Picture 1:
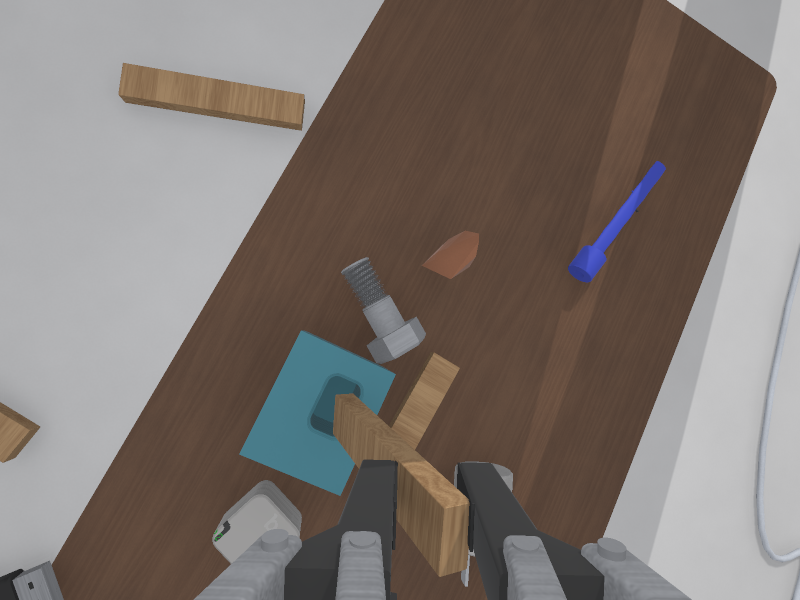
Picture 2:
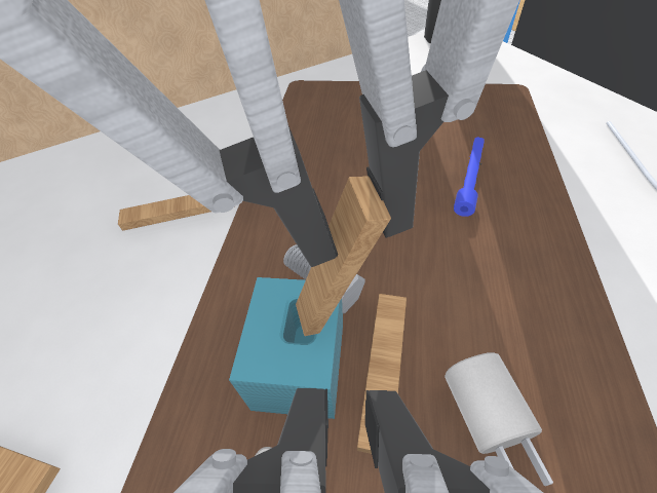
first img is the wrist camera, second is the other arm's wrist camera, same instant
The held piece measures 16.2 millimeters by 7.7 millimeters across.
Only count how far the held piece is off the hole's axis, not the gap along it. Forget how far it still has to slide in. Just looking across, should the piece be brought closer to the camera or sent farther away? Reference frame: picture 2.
farther away

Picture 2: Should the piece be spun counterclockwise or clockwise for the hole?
Clockwise

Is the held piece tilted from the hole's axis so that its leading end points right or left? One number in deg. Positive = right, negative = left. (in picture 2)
-16.1

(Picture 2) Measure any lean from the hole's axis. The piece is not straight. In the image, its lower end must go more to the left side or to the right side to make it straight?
right
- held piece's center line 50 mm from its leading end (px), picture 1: (394, 470)
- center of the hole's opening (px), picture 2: (300, 318)
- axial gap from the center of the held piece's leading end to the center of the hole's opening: 3 mm

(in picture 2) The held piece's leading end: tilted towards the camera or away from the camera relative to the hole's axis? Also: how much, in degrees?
away, 8.3°
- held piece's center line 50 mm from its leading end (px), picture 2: (337, 260)
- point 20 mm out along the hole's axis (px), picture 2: (295, 296)
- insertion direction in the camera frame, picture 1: [-0.19, 0.08, 0.98]
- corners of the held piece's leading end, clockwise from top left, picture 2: (295, 303), (310, 301), (320, 333), (304, 336)
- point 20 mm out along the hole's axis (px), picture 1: (337, 416)
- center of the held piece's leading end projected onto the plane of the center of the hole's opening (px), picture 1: (343, 412)

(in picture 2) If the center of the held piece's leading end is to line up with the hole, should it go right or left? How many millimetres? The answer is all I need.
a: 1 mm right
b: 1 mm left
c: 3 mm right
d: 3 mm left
d

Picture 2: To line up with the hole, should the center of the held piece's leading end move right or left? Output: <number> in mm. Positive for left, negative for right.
+3
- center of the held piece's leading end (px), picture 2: (307, 318)
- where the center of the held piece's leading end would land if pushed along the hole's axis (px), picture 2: (308, 321)
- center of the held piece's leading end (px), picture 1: (343, 413)
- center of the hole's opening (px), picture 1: (335, 406)

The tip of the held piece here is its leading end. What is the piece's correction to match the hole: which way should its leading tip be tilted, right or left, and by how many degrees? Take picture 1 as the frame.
Right, 15.2 degrees

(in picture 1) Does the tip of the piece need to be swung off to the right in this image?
Yes.

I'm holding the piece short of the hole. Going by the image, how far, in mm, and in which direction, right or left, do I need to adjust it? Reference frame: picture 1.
3 mm, left
